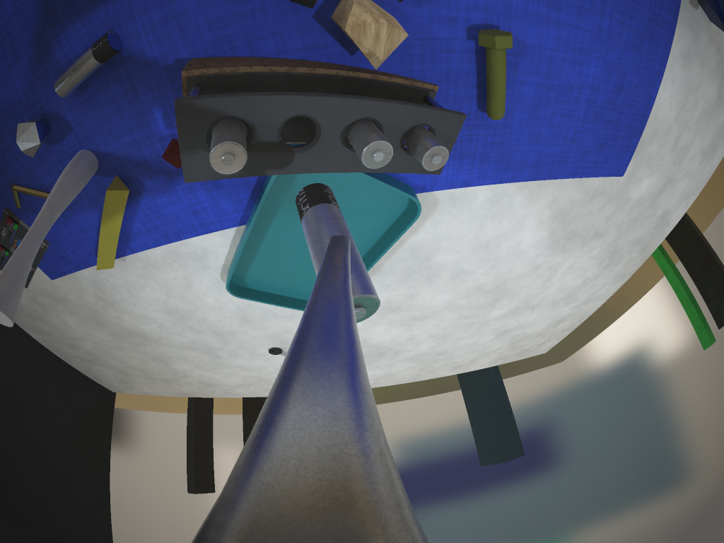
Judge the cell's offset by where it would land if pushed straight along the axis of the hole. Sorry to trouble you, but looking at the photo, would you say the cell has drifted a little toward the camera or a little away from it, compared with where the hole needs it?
away

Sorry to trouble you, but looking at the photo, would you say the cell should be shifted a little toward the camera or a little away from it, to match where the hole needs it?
toward

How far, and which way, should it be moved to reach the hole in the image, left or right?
3.0 mm right

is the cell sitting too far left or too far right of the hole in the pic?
too far left

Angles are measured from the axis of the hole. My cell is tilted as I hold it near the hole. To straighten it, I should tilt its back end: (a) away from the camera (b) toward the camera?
a
